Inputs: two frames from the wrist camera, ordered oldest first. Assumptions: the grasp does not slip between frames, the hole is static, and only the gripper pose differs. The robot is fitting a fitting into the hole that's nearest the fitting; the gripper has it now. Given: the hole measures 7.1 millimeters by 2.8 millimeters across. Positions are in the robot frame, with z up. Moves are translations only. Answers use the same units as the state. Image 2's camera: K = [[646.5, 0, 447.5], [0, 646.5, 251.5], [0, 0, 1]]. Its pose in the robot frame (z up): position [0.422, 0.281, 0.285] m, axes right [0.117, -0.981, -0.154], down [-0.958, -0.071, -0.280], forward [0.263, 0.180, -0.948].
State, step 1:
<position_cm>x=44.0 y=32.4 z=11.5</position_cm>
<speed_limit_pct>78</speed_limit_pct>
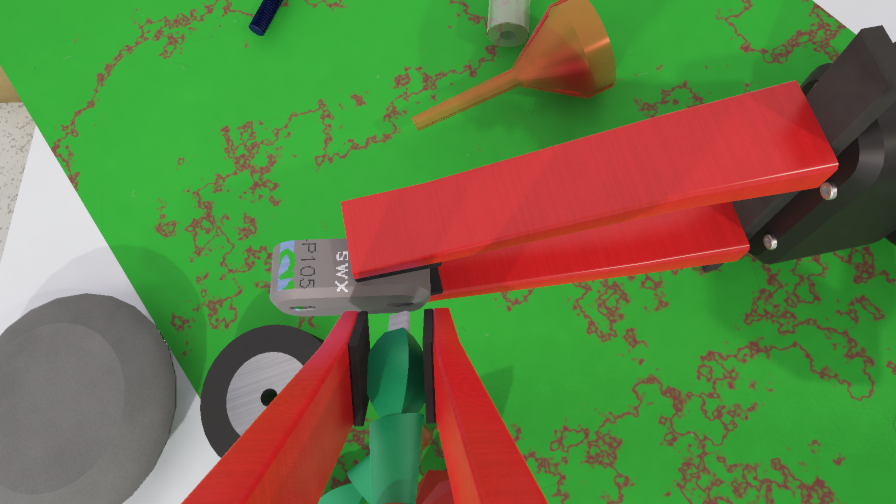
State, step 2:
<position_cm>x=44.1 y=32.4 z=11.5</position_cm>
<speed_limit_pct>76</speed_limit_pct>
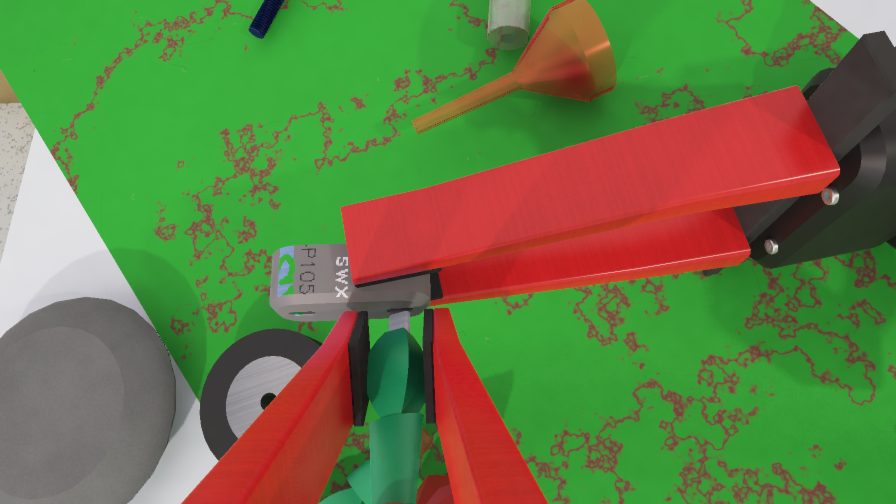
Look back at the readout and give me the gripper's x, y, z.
x=44.1 y=32.4 z=11.5
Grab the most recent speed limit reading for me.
76%
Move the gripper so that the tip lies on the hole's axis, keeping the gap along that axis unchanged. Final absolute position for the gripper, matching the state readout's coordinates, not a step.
x=44.1 y=32.3 z=11.6
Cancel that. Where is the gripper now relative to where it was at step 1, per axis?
x=0.1 y=0.0 z=0.0
